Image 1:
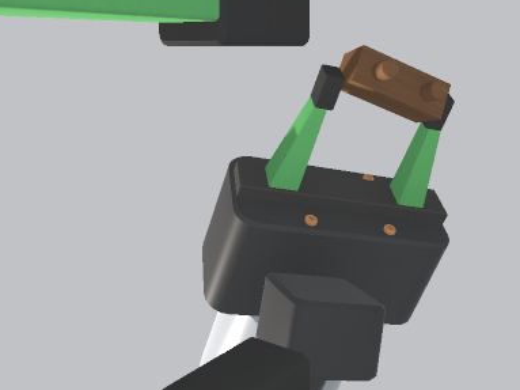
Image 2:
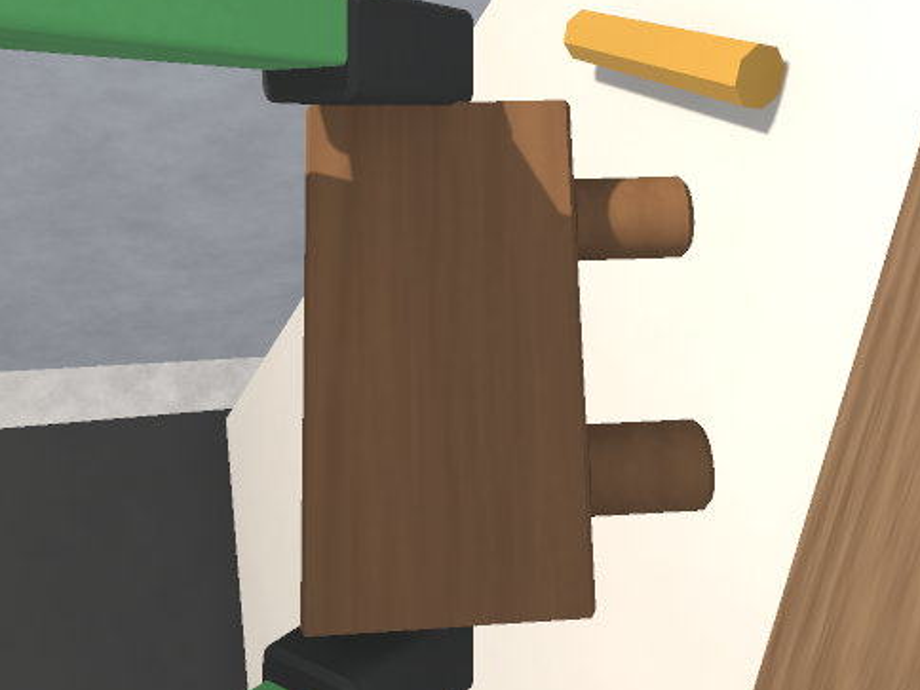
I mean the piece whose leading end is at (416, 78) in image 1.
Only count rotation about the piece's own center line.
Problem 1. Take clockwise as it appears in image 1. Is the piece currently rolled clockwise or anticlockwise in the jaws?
clockwise
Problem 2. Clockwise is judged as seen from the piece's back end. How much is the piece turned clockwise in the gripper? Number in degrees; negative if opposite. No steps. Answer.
-12
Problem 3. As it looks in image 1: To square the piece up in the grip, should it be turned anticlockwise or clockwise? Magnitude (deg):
12° anticlockwise
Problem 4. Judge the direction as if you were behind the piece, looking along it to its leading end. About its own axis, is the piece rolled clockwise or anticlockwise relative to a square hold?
anticlockwise
